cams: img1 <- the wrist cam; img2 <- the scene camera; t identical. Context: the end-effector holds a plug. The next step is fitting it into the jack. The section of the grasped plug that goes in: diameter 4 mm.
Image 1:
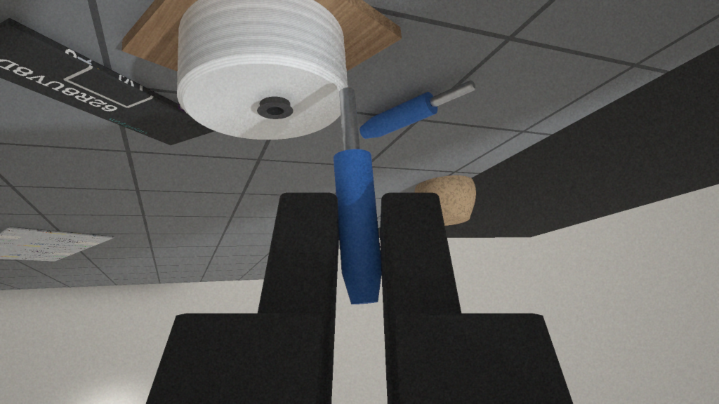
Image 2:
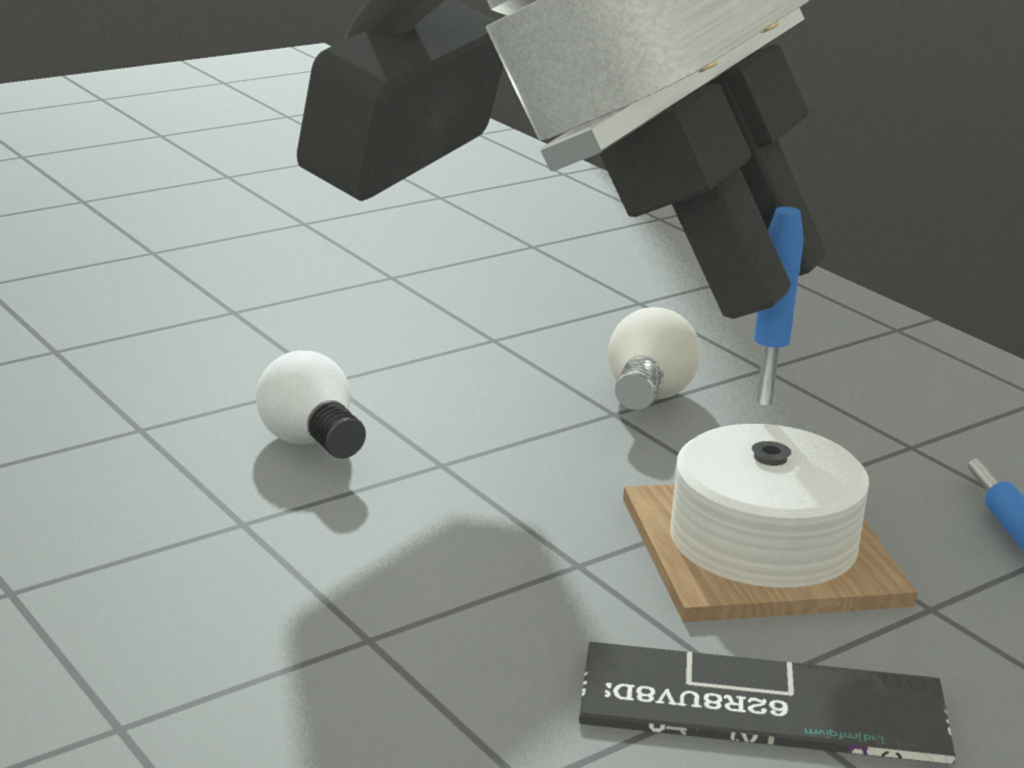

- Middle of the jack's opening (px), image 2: (771, 450)
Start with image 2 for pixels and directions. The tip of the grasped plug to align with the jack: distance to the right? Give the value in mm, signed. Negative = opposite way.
3.2
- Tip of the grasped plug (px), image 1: (346, 89)
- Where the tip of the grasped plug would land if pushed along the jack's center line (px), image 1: (346, 84)
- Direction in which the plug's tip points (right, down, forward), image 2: [-0.05, 0.90, 0.43]
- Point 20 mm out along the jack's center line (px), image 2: (780, 376)
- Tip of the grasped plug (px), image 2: (764, 404)
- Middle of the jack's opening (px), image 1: (275, 110)
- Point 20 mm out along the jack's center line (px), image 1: (277, 179)
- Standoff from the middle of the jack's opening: 1.4 mm
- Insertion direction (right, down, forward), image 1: [-0.08, -0.96, 0.26]
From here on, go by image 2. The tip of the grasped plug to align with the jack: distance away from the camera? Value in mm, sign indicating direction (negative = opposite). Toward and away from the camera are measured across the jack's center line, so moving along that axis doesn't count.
-22.6
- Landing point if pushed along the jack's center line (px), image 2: (763, 409)
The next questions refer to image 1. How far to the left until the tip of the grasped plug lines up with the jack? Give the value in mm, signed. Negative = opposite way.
19.0
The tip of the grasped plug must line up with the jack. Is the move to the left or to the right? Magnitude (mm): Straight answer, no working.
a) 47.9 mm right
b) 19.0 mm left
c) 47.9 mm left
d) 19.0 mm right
b
